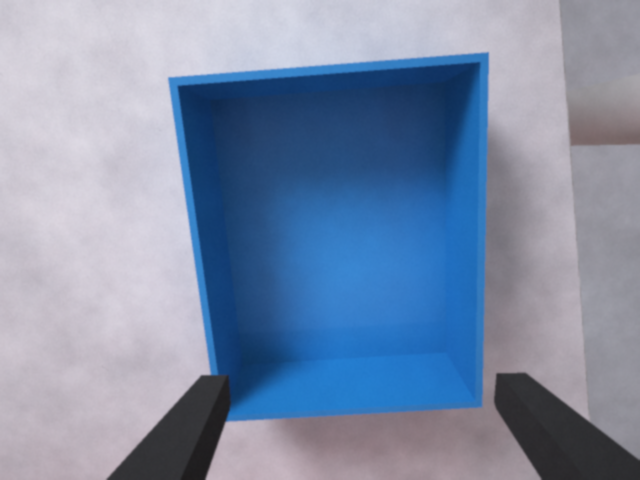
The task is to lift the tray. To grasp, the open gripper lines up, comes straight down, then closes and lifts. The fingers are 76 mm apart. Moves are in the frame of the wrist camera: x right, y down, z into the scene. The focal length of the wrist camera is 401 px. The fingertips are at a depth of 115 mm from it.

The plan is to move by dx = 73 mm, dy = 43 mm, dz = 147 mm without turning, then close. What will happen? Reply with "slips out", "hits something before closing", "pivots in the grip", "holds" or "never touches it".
hits something before closing
